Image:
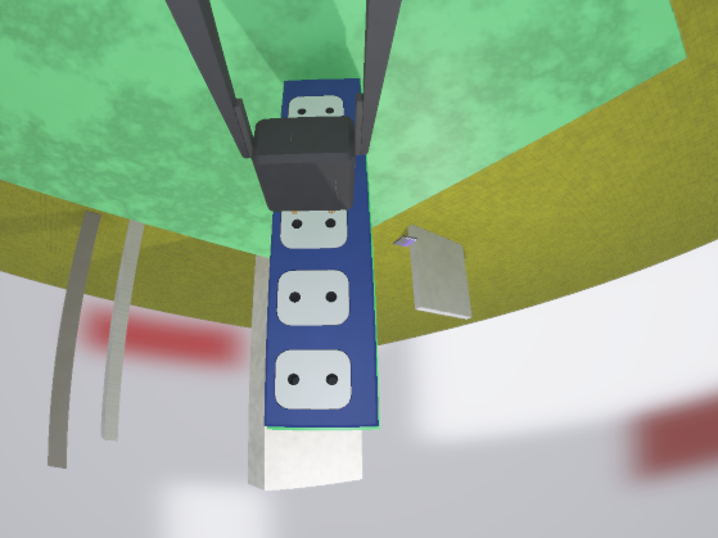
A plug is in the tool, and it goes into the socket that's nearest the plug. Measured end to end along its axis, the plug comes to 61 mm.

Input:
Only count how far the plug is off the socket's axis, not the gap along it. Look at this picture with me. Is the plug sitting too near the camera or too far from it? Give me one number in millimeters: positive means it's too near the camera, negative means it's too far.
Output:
+2.4 mm
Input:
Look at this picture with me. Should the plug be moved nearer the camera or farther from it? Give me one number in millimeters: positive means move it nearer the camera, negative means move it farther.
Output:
-2.4 mm
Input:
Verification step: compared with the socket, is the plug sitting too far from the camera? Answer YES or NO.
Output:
NO
